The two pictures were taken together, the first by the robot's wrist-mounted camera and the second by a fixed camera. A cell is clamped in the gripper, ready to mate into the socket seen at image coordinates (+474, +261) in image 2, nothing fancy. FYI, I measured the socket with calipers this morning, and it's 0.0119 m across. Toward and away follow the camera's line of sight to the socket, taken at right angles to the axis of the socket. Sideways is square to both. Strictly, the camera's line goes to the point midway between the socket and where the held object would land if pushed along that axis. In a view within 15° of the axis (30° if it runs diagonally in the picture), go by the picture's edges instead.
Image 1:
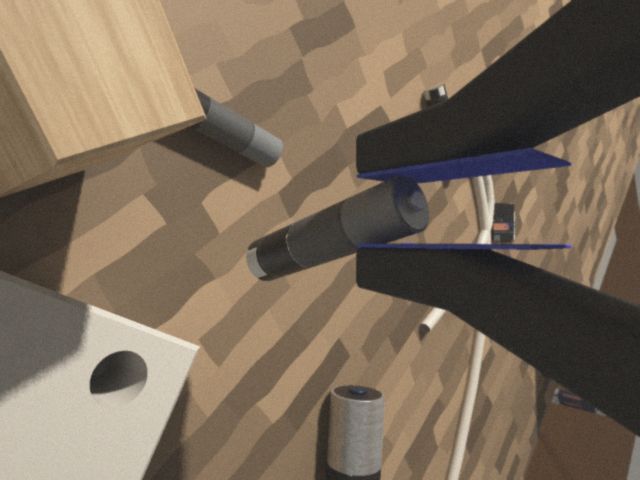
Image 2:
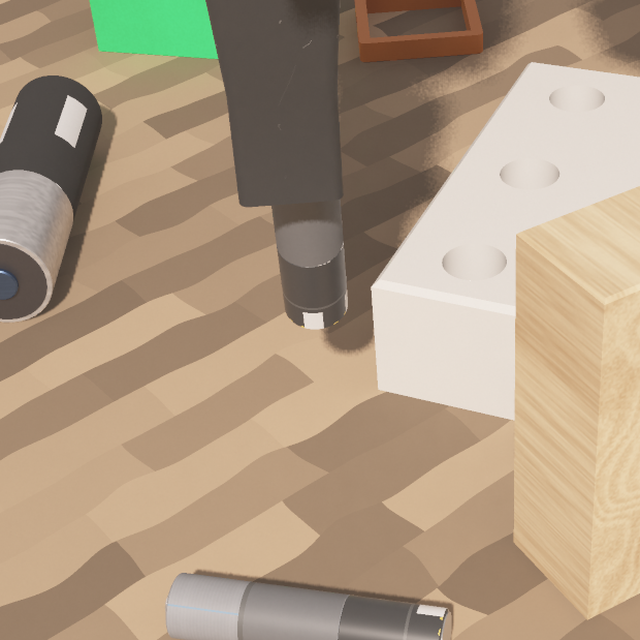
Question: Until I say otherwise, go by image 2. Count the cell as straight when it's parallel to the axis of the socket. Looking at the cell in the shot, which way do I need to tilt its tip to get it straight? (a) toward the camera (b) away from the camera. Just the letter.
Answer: a
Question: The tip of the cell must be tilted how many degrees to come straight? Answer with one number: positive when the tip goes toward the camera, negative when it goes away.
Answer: +14.8°
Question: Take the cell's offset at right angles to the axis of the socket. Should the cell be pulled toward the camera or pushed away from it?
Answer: pushed
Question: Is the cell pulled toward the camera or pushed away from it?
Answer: pulled
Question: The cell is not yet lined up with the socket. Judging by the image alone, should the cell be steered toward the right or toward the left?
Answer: Toward the right
